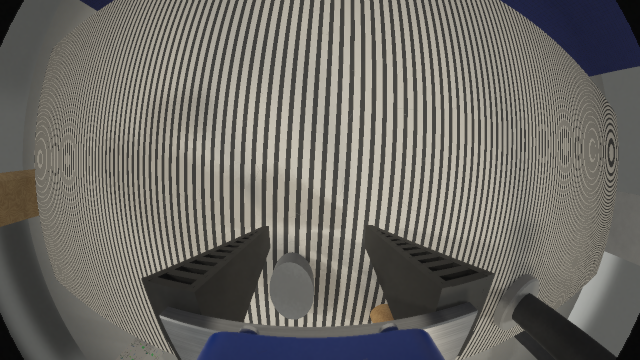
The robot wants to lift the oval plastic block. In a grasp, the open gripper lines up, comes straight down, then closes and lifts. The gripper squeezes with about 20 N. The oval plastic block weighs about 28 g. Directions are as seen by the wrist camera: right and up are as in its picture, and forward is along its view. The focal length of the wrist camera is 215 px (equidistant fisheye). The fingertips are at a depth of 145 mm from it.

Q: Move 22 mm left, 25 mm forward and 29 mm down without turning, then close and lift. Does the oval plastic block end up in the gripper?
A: Yes.

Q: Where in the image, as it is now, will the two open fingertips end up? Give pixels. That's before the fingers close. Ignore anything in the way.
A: [253, 260] and [331, 261]
